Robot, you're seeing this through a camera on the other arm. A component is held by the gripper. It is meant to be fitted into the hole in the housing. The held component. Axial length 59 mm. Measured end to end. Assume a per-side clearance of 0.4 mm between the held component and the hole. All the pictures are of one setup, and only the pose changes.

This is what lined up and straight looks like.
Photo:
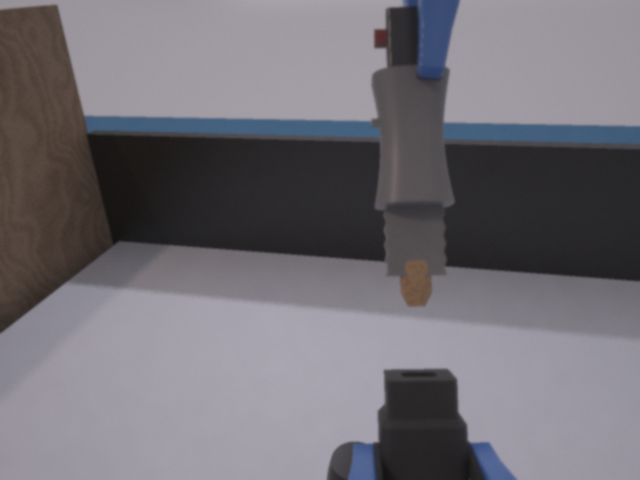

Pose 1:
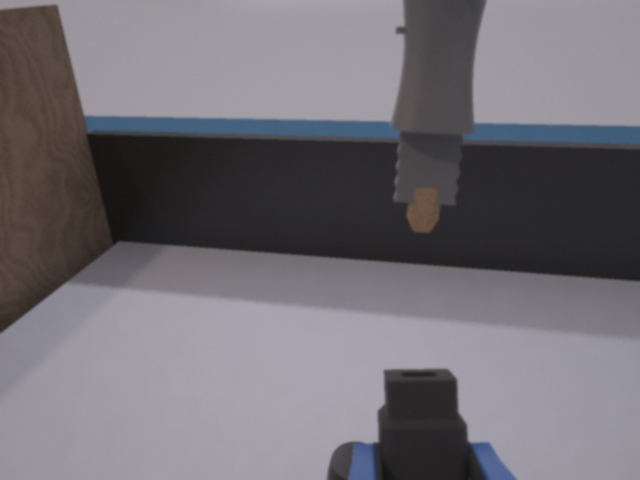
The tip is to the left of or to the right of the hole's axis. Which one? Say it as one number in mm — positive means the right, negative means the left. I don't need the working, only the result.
1
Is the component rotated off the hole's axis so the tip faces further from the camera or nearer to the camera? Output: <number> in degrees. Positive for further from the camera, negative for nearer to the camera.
20
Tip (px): (421, 230)
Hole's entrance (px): (418, 374)
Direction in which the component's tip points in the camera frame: [-0.04, 0.95, 0.31]
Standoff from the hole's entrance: 28 mm

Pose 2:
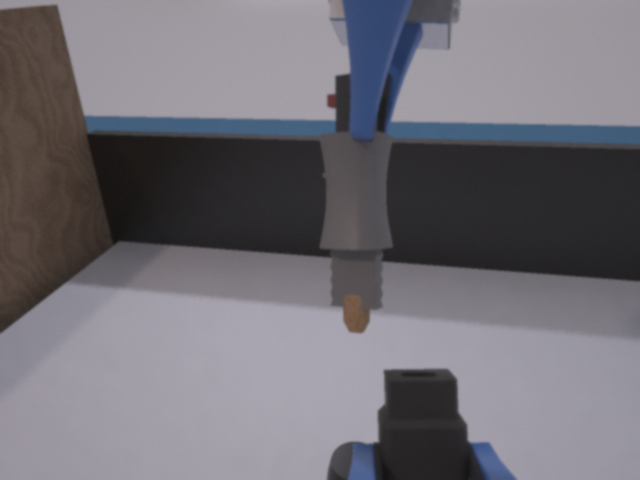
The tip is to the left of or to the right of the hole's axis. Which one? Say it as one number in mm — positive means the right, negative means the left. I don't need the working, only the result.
-13
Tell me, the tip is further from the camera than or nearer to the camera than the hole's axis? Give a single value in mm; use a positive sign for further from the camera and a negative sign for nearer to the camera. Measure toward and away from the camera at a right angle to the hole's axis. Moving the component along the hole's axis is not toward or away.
20
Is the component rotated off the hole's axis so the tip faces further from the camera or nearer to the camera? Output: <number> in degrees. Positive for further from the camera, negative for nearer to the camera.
6
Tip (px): (356, 331)
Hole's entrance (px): (418, 374)
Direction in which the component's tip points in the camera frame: [0.01, 1.00, 0.06]
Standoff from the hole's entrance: 6 mm

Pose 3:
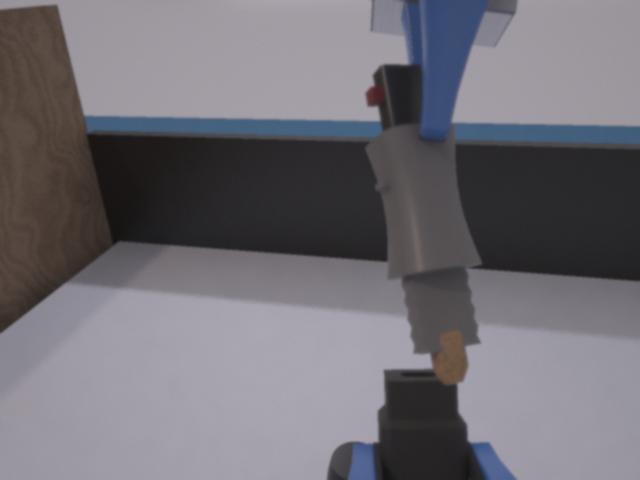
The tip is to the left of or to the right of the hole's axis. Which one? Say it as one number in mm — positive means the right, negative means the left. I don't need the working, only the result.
6
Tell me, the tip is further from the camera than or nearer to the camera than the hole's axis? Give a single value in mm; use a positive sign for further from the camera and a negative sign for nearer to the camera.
-9
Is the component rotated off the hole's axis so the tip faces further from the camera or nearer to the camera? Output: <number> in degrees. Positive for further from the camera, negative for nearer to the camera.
-4
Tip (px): (453, 382)
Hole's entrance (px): (418, 374)
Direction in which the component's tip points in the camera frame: [0.15, 0.98, -0.14]
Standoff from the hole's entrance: 0 mm

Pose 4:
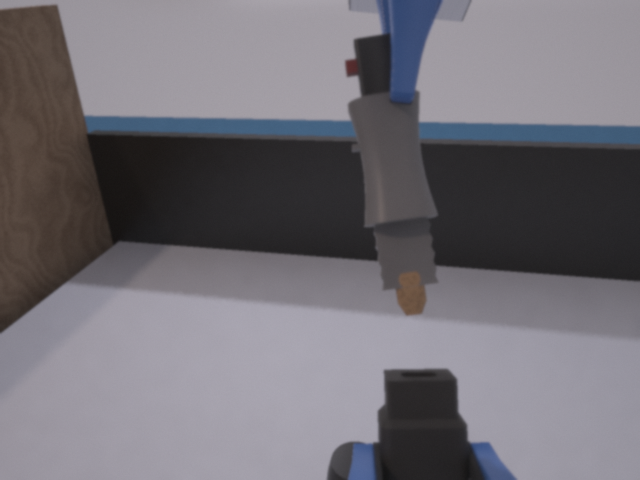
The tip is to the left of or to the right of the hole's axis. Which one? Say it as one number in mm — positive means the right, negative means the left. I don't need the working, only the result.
-1
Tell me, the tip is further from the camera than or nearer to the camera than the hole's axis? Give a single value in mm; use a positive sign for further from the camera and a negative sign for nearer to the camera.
8
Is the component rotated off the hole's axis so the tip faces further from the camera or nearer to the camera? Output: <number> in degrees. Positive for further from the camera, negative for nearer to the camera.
2
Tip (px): (413, 314)
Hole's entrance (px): (418, 374)
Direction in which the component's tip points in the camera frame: [0.14, 0.99, -0.03]
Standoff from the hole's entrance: 11 mm
